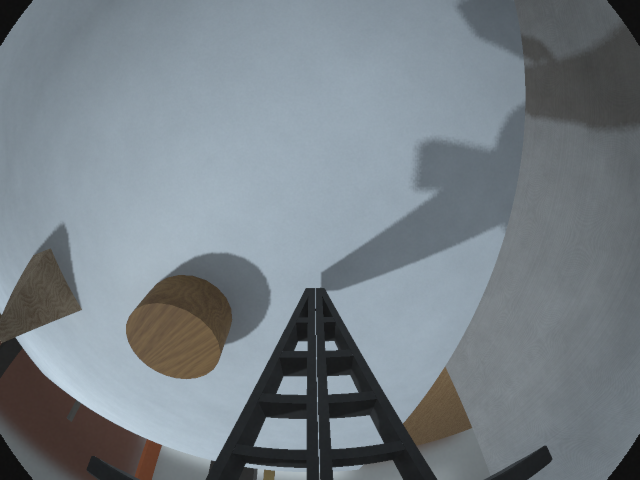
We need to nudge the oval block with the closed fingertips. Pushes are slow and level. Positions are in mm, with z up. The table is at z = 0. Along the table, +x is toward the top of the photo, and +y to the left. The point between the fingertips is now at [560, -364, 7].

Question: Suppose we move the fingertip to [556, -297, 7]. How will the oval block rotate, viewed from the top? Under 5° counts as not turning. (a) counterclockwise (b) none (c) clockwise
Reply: a
